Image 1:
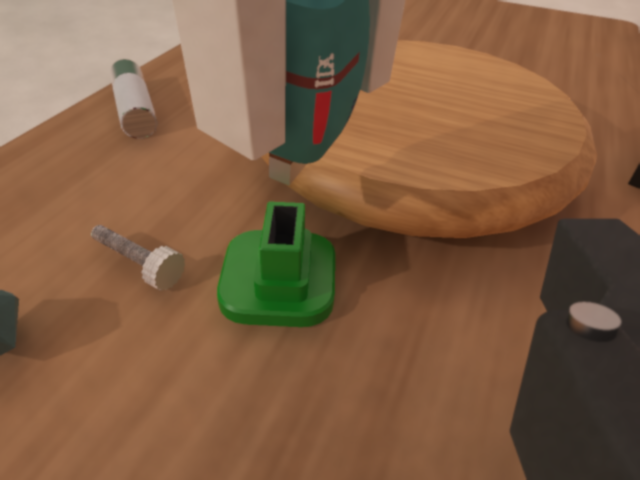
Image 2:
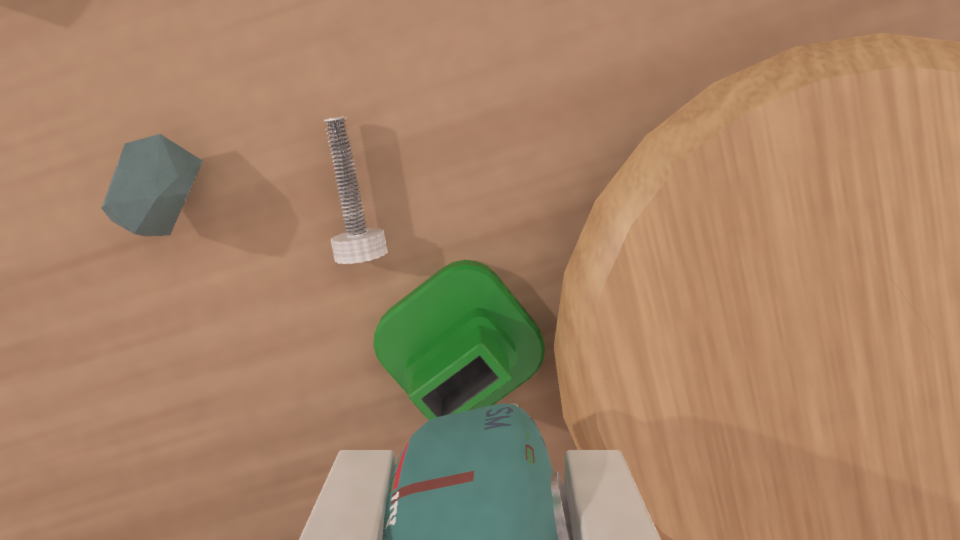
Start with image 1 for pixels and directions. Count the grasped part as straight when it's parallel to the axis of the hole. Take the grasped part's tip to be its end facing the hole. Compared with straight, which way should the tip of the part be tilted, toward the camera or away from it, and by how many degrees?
Toward the camera, 6°

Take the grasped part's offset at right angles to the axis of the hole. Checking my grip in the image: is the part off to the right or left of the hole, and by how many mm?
Right, 3 mm

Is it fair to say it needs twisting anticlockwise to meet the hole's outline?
Yes

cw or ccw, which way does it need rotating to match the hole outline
ccw

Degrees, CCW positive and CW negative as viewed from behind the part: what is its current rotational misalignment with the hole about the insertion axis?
-23°

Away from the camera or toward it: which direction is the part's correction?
Toward the camera.

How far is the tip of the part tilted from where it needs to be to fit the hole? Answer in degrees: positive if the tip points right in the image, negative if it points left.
-3°

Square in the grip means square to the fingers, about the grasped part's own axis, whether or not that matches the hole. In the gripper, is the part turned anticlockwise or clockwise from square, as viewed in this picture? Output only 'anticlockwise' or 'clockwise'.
anticlockwise

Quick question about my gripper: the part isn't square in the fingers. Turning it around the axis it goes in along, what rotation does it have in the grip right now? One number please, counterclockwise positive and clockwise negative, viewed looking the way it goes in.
15°

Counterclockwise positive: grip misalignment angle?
+15°
